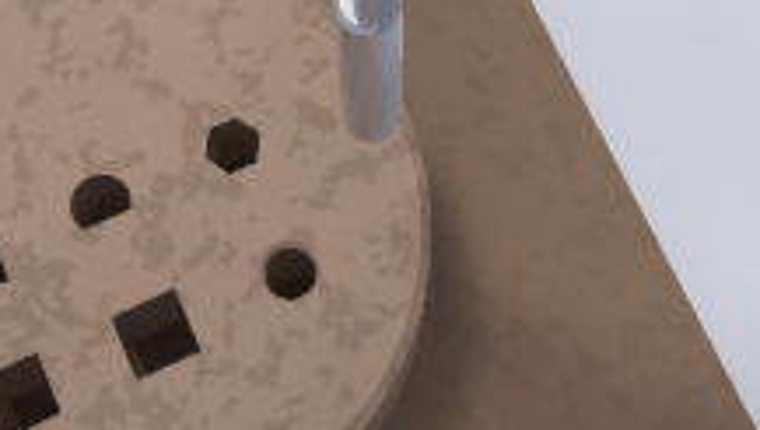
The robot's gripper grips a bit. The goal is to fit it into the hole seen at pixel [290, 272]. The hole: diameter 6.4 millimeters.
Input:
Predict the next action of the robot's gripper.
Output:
Shift the bit 9.9 mm to the left and 11.0 mm toward the bottom of the picture. Then push it straight in.
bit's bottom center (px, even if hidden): (371, 116)
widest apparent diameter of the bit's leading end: 46 px
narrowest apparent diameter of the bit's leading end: 44 px
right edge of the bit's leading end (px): (394, 116)
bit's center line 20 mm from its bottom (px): (369, 58)
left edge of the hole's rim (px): (263, 272)
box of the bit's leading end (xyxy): [348, 95, 394, 138]
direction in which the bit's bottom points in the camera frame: [0.00, 0.32, 0.95]
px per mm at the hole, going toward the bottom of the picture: 8.2
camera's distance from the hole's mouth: 20.6 cm
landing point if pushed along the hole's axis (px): (372, 183)
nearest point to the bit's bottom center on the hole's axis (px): (275, 219)
